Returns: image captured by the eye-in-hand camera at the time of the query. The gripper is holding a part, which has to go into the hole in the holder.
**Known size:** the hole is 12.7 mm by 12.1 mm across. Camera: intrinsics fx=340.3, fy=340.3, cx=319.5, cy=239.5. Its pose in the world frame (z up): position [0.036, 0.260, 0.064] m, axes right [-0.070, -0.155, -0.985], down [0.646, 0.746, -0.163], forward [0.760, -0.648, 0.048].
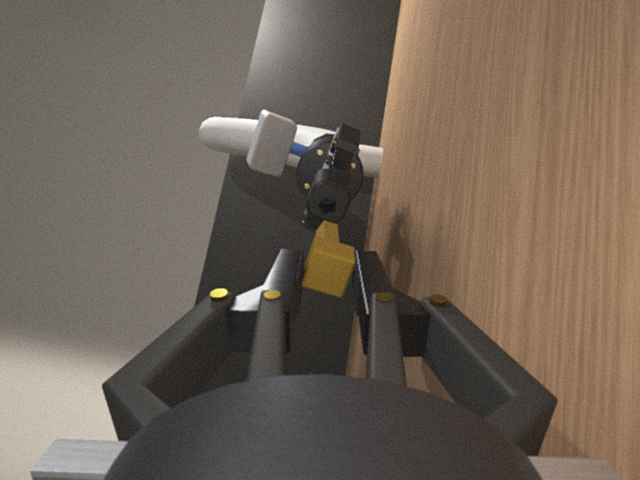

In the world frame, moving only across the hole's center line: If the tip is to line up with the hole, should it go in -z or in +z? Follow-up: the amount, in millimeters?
-z, 0.4 mm
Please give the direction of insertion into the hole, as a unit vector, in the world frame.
[0.46, -0.88, 0.08]
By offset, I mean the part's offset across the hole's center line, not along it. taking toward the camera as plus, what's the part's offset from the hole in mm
+6.5 mm
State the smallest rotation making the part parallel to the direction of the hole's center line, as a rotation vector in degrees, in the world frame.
[1, 0, -1]
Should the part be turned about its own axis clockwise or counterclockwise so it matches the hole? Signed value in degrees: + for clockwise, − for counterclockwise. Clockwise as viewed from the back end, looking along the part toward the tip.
3
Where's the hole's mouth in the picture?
(327, 205)
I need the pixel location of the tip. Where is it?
(327, 230)
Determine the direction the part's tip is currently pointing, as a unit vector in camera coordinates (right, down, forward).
[0.02, -0.36, 0.93]
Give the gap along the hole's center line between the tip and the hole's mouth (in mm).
66.9 mm
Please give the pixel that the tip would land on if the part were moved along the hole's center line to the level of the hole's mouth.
(328, 196)
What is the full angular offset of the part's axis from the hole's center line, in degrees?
1°
